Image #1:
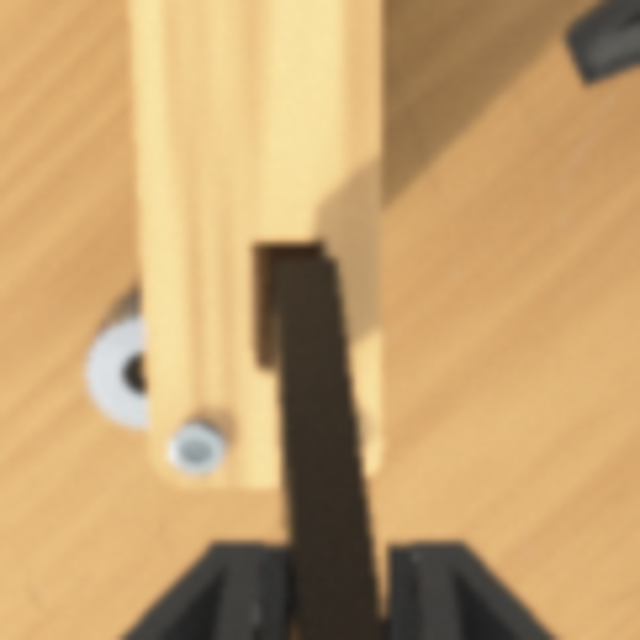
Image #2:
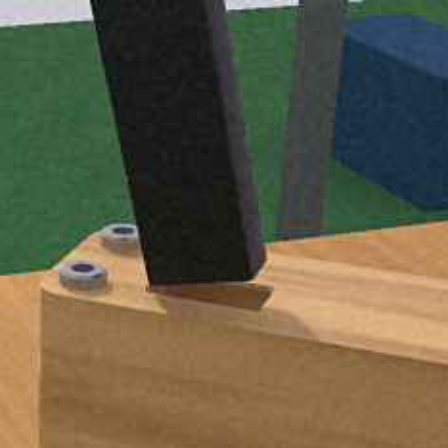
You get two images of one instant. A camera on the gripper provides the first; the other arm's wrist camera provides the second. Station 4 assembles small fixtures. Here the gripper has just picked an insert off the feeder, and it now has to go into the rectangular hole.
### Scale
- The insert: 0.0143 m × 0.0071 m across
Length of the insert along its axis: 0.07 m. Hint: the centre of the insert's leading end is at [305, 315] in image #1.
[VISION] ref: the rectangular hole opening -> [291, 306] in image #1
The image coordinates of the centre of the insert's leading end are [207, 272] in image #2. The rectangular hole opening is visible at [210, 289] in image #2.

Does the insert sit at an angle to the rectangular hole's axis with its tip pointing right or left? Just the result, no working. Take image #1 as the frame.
left
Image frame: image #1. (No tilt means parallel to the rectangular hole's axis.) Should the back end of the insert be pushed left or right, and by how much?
Left, 4.9°
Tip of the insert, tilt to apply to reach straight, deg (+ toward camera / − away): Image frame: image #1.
-13.0°
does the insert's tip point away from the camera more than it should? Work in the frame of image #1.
no
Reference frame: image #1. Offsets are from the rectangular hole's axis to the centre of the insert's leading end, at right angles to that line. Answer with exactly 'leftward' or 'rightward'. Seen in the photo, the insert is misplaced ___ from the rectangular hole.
rightward
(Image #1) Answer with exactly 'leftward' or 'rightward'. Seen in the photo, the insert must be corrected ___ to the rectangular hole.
leftward
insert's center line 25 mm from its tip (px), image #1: [317, 443]
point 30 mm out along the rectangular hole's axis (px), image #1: [282, 397]
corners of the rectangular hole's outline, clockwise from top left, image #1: [254, 241], [325, 241], [327, 369], [257, 370]
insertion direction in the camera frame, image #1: [0.00, -0.29, 0.96]
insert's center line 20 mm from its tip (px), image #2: [180, 124]
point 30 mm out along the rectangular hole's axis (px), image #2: [228, 61]
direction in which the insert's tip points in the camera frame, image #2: [0.23, 0.86, 0.45]
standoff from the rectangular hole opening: 3.0 mm
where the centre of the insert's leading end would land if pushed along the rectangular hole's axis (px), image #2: [206, 293]
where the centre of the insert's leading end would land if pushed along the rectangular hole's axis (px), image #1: [305, 307]
